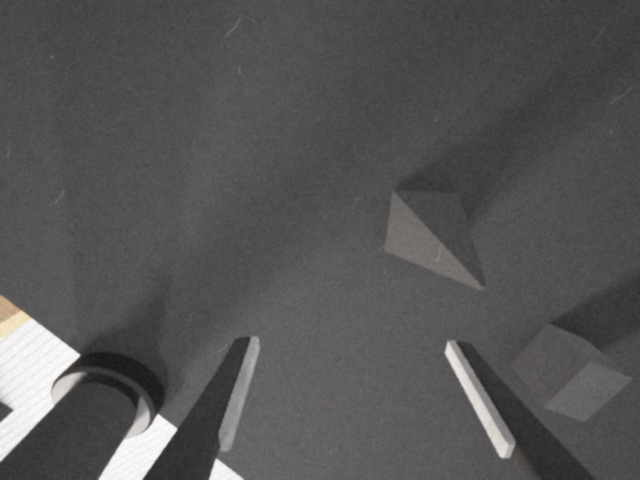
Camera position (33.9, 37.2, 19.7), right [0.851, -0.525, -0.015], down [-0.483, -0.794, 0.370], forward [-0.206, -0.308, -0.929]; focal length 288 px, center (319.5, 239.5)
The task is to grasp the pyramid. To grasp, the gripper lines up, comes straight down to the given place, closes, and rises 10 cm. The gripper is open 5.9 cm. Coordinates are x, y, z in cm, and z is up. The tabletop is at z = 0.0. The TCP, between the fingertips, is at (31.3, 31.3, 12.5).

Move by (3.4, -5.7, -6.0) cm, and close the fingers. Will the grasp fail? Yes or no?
Yes

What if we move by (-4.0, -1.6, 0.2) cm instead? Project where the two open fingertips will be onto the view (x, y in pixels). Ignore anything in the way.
(193, 422) and (360, 426)

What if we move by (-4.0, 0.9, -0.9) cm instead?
(162, 353) and (323, 356)

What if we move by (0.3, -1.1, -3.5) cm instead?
(296, 301) and (431, 304)

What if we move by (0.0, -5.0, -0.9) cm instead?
(337, 410) and (485, 414)
